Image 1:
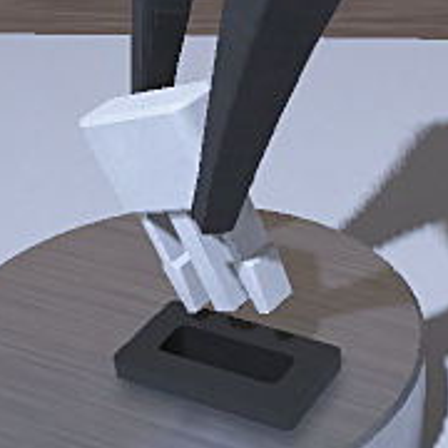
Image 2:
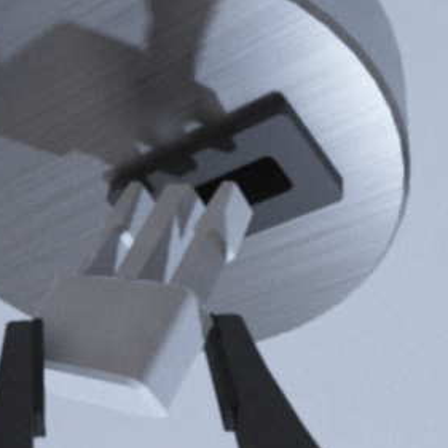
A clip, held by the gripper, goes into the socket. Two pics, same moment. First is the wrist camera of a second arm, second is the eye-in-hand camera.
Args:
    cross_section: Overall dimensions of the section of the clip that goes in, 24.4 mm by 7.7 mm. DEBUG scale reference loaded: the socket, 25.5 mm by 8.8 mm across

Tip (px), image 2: [189, 197]
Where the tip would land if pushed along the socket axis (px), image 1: [242, 331]
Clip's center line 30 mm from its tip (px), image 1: [167, 153]
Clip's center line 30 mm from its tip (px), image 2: [109, 339]
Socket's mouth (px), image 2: [220, 197]
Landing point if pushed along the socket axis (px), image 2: [194, 172]
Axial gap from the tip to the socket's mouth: 0.0068 m

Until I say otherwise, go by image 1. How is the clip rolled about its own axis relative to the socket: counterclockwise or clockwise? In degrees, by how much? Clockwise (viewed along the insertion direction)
Clockwise, 9°

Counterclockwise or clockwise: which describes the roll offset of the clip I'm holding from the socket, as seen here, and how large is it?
Clockwise, 9°.

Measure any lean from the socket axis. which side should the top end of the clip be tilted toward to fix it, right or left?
right

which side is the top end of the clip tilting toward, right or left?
left
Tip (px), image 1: [239, 301]
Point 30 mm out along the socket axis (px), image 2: [201, 322]

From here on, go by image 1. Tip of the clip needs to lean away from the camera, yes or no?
Yes

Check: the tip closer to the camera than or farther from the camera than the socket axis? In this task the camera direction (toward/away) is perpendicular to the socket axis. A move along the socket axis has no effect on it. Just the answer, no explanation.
Farther

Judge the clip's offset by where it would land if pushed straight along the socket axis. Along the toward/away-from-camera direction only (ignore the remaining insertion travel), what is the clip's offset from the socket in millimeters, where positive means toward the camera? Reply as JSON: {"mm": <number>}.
{"mm": -6.4}
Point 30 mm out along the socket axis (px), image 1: [208, 211]
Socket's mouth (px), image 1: [226, 353]
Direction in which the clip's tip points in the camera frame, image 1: [0.35, 0.78, 0.52]

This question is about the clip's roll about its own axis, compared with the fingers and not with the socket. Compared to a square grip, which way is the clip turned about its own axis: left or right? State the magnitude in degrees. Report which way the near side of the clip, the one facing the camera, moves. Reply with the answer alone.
Right, 36°
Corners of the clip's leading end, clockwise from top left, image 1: [187, 312], [213, 290], [293, 290], [267, 314]

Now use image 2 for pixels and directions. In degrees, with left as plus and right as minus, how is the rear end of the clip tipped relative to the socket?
+16°
